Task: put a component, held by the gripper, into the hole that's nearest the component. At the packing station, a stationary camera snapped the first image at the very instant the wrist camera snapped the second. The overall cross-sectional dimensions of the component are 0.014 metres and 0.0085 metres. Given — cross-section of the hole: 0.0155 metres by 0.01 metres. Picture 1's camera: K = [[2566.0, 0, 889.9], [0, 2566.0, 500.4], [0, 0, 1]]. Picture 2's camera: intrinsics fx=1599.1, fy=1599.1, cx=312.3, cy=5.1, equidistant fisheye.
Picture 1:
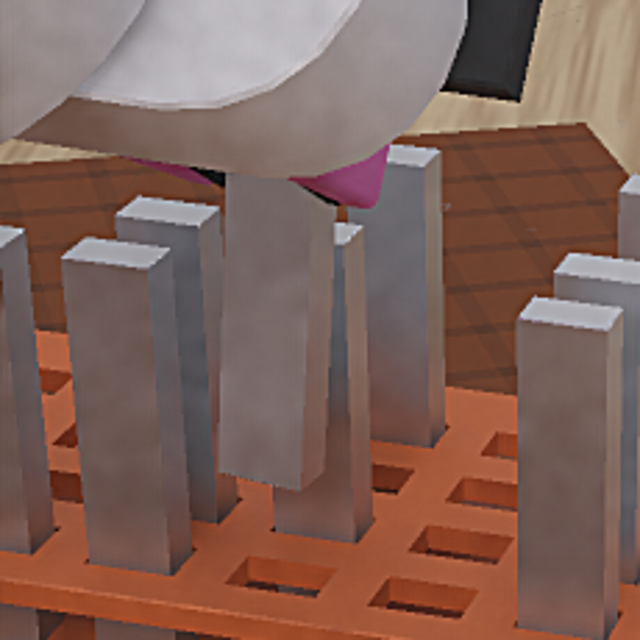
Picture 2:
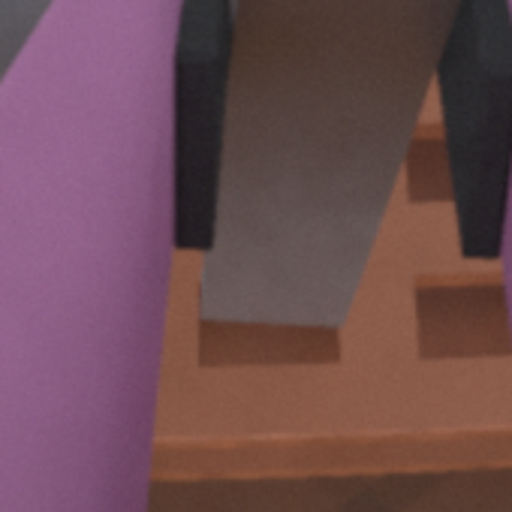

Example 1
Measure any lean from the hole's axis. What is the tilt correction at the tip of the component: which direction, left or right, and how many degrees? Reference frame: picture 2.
Right, 3°

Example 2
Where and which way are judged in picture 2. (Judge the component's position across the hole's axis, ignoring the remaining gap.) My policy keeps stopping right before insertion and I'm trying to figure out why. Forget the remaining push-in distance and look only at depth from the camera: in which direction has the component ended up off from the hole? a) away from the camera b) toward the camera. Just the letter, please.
b

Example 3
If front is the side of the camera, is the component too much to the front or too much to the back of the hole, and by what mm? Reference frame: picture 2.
Too much to the front, 2 mm.

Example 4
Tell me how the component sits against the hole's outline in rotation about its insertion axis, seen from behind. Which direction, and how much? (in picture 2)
Clockwise, 4 degrees

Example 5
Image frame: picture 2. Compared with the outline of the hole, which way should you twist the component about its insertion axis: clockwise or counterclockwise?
Twist it counterclockwise.

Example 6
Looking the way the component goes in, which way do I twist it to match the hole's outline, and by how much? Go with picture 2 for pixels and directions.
Counterclockwise, 4°

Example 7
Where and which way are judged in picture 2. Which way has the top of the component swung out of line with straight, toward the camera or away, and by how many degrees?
Away from the camera, 3°

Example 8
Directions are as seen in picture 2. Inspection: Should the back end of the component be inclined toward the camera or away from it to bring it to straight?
The back end should be inclined 3° toward the camera.

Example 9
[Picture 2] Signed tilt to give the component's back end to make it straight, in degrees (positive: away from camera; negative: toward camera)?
-3°
